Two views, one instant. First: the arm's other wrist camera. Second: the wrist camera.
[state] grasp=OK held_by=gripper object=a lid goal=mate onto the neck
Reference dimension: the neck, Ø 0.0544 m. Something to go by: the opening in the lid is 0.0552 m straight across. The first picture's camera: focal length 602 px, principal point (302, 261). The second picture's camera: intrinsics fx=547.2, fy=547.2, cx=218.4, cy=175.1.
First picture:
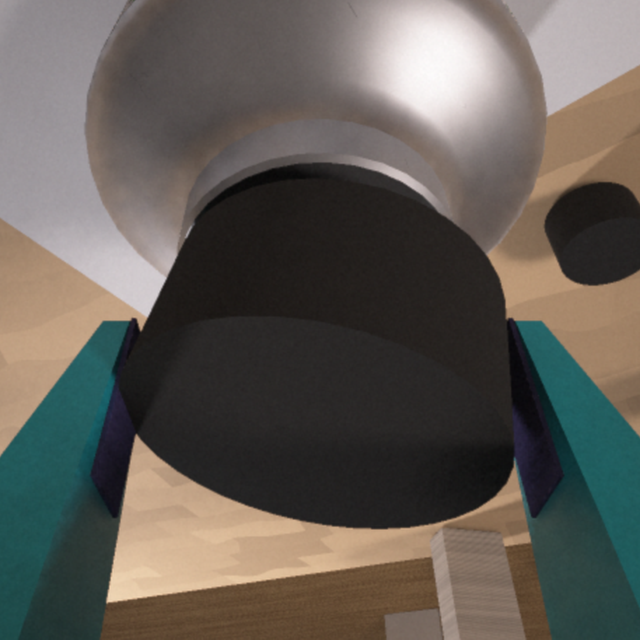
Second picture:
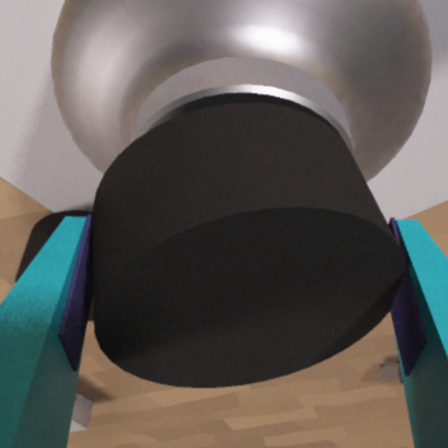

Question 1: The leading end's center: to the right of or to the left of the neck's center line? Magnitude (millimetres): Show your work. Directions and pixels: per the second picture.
Leading end at (227, 209), neck at (240, 181)
Gap along the axis ≈ 8.9 mm
Pushed straight on, it lands at (228, 181)
Its miss has a component of 12.6 px to the left
Scale that way ≈ 4.21 px/mm
Offset = 12.6 / 4.21 = 3.0 mm
So: 3.0 mm left

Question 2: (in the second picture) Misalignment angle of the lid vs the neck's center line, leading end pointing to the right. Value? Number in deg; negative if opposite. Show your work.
Leading end at (227, 209)
20 mm back along its center line: (245, 282)
If it were straight, that would be at (227, 283)
The difference has a component of 18.7 px to the right
At about 5.0 px/mm, that's 18.7 / 5.0 = 3.7 mm
Its rear end leans asin(3.7 / 20) = 11° that way, so its leading end points to the left
So: -11

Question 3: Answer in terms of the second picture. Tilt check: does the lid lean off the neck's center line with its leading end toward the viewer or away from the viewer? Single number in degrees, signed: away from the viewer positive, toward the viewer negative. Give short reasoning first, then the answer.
Leading end at (227, 209)
20 mm back along its center line: (245, 282)
If it were straight, that would be at (227, 283)
The difference has a component of 0.4 px toward the viewer
At about 2.84 px/mm, that's 0.4 / 2.84 = 0.1 mm
Its rear end leans asin(0.1 / 20) = 0° that way
So: 0

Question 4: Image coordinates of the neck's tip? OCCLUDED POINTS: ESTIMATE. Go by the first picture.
(317, 273)

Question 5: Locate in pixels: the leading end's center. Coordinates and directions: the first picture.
(334, 308)

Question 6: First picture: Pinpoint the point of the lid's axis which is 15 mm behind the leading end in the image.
(321, 376)

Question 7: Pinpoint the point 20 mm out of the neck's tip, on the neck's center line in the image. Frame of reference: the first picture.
(319, 357)

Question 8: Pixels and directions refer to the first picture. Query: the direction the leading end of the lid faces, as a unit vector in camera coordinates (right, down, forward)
[0.19, -0.70, 0.69]

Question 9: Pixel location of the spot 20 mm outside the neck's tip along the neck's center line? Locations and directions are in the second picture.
(241, 249)

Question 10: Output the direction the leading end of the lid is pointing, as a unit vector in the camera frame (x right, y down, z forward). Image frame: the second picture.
[-0.17, -0.69, 0.71]

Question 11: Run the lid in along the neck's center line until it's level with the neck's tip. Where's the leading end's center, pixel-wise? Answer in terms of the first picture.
(332, 274)
